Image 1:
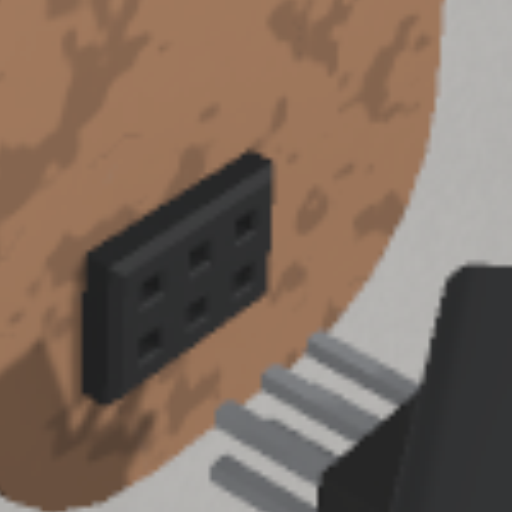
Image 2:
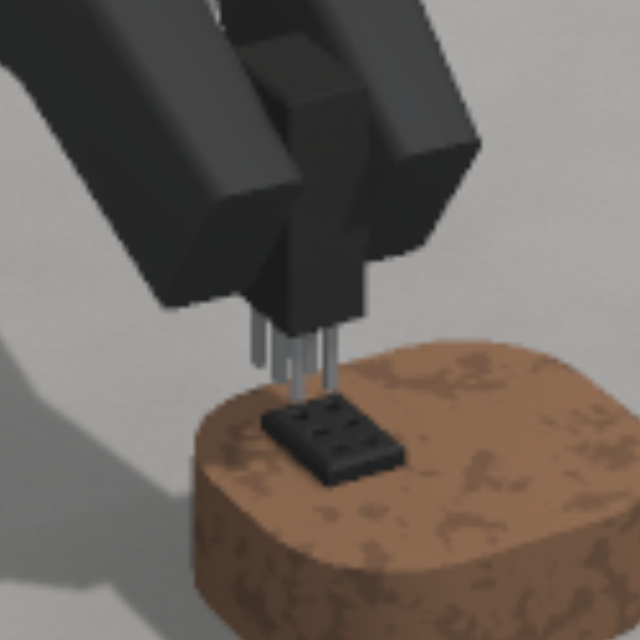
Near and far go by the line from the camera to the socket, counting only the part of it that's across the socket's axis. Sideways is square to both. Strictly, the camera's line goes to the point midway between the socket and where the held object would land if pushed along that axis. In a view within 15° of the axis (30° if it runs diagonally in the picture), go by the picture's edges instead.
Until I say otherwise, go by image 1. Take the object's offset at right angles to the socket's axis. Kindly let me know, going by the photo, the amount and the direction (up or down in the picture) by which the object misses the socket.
Down, 2.5 mm
